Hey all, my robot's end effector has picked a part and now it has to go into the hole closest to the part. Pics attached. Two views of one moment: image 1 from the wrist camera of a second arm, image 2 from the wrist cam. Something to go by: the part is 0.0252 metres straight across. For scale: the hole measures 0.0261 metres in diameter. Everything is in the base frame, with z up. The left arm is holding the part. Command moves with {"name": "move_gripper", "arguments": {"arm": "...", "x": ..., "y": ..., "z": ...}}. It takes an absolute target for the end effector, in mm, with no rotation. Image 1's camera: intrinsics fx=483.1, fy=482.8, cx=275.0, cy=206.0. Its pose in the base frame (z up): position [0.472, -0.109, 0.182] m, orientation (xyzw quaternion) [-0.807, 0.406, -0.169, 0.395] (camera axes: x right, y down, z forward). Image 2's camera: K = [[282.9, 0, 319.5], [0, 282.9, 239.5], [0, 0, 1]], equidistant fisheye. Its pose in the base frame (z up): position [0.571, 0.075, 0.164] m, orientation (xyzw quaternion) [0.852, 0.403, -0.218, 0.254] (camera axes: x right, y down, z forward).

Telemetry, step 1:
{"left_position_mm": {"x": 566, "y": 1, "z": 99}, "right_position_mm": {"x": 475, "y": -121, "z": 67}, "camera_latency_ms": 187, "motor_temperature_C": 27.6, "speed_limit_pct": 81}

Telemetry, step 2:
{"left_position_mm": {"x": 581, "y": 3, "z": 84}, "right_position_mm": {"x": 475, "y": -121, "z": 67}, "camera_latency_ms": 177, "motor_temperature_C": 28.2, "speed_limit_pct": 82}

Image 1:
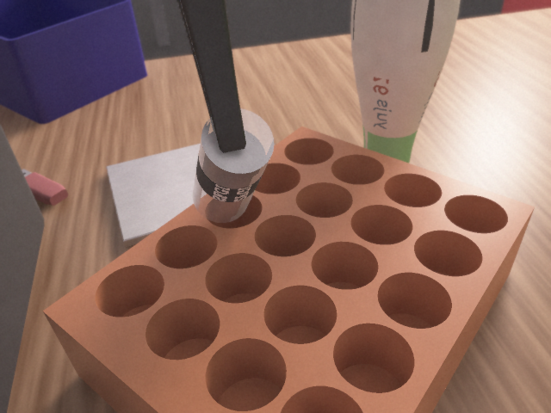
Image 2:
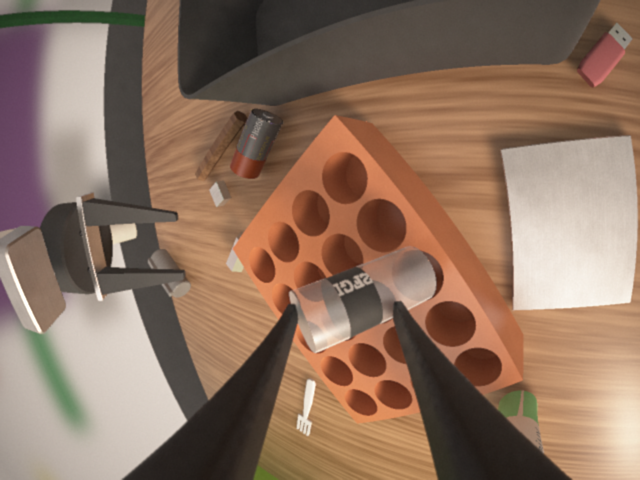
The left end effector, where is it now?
{"x": 581, "y": 3, "z": 84}
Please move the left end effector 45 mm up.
{"name": "move_gripper", "arguments": {"arm": "left", "x": 581, "y": 3, "z": 129}}
